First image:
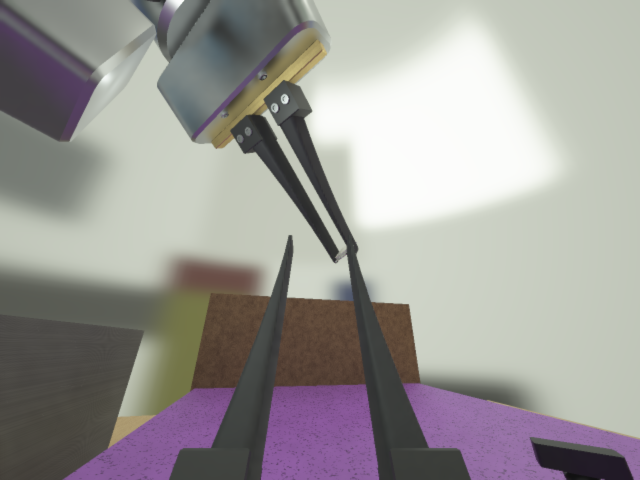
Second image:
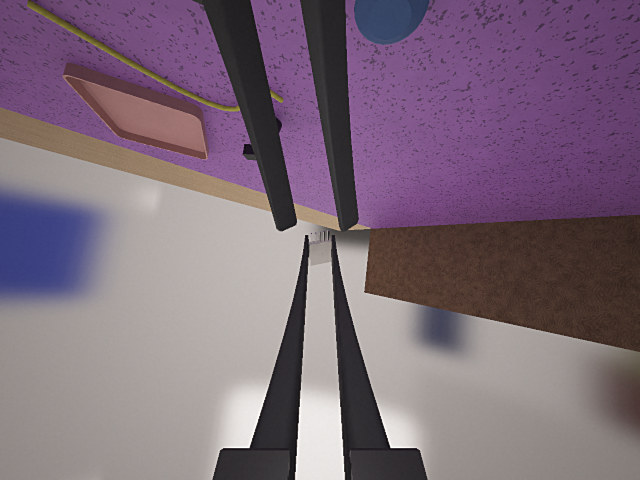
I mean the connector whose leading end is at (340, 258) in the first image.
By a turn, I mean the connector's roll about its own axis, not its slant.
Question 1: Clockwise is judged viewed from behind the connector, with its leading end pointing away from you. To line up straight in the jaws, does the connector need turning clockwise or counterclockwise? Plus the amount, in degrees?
counterclockwise, 14°
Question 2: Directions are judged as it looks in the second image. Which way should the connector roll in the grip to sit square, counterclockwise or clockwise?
clockwise
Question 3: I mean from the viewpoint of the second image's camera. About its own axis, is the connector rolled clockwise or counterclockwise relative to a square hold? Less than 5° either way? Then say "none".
counterclockwise
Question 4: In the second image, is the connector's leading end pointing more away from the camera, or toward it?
toward
